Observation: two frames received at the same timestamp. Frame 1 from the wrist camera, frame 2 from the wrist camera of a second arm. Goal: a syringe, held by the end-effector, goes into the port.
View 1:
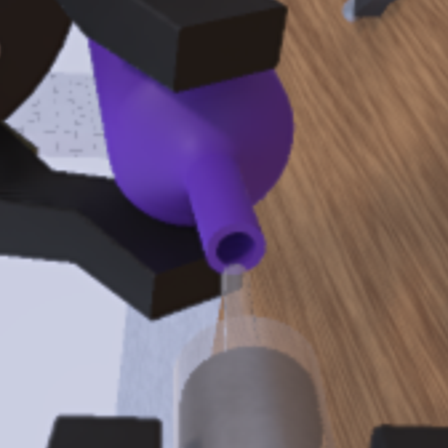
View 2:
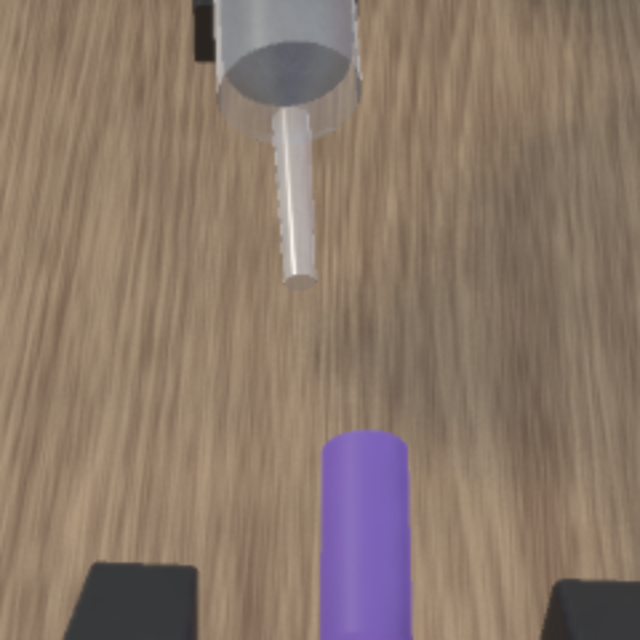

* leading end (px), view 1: (235, 276)
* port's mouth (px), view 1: (235, 249)
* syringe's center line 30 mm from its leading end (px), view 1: (249, 419)
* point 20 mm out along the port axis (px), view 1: (263, 334)
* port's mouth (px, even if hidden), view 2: (364, 452)
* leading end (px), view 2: (300, 282)
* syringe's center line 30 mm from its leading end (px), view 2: (286, 39)
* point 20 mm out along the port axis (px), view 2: (363, 289)
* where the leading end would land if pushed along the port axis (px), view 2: (296, 428)
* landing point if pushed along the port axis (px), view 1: (213, 205)
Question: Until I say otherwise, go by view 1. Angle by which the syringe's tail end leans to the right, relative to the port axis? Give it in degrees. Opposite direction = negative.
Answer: -6
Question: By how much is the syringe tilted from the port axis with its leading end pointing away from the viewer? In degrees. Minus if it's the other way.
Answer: 7
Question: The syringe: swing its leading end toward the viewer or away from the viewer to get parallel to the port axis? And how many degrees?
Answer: toward, 7°
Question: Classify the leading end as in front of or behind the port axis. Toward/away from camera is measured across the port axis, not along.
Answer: in front
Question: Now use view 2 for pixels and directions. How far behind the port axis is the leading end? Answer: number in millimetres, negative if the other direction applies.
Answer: -4.6
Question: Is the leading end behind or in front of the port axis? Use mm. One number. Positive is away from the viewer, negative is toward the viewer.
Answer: -4.6
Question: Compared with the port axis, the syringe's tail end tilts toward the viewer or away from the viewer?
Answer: toward
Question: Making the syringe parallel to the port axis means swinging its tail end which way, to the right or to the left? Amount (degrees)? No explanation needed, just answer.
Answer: right, 4°
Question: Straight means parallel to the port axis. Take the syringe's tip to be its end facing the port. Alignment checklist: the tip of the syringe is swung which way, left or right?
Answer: right
